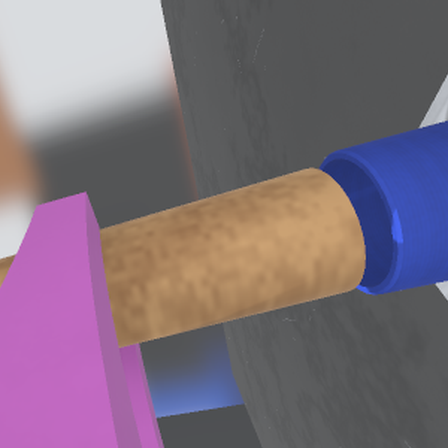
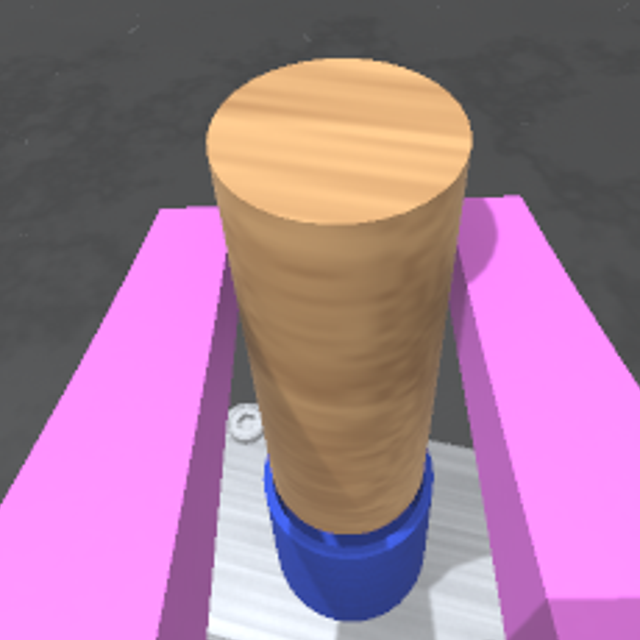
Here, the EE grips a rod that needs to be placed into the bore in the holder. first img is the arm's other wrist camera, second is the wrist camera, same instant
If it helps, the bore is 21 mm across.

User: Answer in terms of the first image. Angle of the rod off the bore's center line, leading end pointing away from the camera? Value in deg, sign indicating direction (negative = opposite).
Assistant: 3
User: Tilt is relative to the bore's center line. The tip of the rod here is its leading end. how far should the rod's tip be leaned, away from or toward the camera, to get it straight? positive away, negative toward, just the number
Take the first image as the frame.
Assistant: -3°
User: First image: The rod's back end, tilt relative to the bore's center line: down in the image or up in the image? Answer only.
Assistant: down
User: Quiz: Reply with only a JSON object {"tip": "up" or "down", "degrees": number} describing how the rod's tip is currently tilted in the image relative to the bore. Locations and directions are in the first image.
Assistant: {"tip": "up", "degrees": 2}
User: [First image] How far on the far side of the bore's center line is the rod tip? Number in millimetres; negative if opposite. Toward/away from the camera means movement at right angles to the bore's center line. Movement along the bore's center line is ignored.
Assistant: 0.0
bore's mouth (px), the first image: (348, 223)
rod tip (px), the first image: (322, 230)
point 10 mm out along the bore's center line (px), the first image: (282, 238)
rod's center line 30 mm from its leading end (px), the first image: (142, 278)
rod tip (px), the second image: (347, 454)
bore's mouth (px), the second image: (348, 468)
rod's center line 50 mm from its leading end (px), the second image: (339, 178)
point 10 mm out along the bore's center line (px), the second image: (346, 429)
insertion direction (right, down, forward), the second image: [0.03, 0.76, 0.65]
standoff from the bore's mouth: 3.9 mm
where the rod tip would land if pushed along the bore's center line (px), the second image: (347, 469)
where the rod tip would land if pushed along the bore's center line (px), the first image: (348, 224)
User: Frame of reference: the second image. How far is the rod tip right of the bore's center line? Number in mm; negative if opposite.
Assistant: 0.0
